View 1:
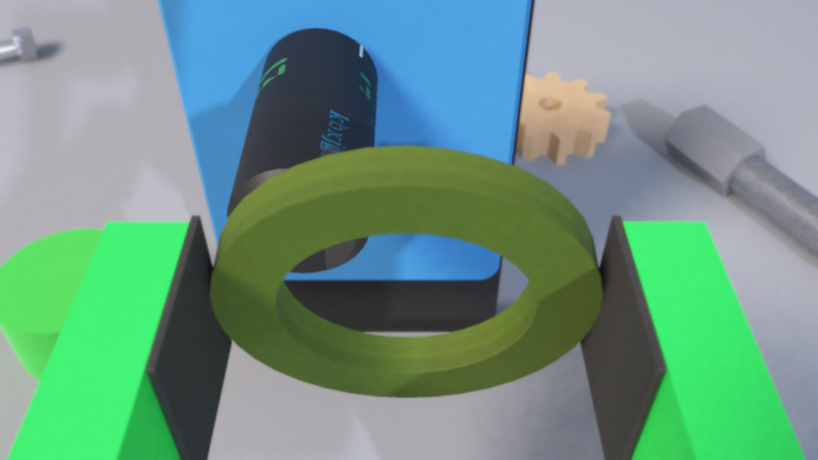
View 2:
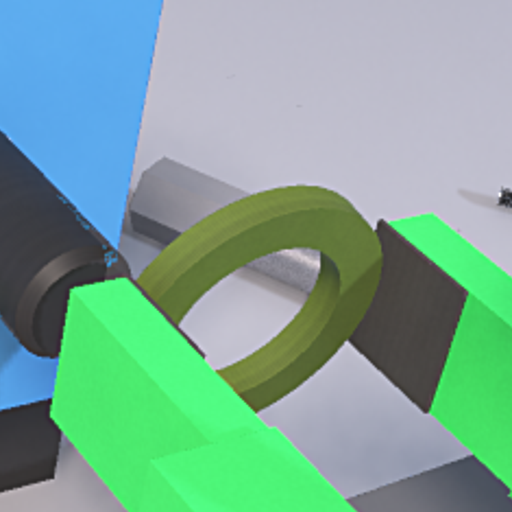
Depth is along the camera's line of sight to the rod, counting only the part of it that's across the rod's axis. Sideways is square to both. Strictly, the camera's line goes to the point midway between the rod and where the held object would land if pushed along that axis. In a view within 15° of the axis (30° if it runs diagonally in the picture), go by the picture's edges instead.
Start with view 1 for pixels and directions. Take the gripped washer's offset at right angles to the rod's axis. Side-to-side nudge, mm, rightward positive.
-15.1 mm

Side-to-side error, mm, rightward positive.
15.1 mm

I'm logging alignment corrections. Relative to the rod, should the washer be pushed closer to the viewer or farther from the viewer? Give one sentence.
It should be pushed farther from the viewer.

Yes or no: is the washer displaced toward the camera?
Yes

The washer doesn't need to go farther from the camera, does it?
Yes, it does.

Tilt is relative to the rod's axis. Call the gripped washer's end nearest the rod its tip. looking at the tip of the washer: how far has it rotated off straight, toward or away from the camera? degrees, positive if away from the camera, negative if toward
-8°

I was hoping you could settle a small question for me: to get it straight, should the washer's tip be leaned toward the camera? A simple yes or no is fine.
No
